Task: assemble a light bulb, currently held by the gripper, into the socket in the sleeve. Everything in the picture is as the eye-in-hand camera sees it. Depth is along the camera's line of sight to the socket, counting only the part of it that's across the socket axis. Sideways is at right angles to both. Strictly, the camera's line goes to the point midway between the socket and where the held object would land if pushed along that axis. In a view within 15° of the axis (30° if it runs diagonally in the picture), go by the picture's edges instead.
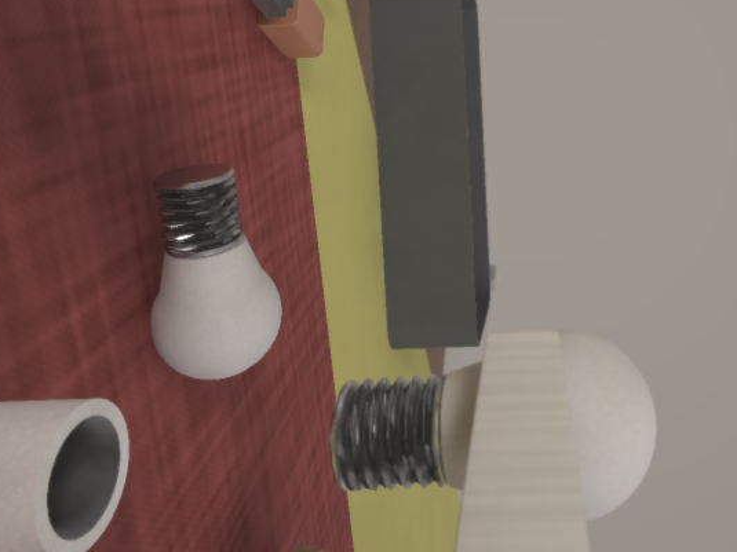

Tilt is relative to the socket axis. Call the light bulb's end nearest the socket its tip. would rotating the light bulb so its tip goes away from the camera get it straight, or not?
no

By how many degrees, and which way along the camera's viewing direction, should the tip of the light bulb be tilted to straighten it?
3.1° toward the camera
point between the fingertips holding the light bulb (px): (528, 399)
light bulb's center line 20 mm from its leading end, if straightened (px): (471, 430)

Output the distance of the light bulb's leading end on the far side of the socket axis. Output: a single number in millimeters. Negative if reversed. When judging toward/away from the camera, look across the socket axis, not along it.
3.1

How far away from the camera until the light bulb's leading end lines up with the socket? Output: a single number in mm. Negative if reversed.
-3.1
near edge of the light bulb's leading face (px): (329, 433)
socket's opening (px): (86, 475)
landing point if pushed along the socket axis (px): (104, 442)
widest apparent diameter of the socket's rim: 129 px
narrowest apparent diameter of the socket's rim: 66 px
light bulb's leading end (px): (346, 434)
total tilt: 3.4 degrees
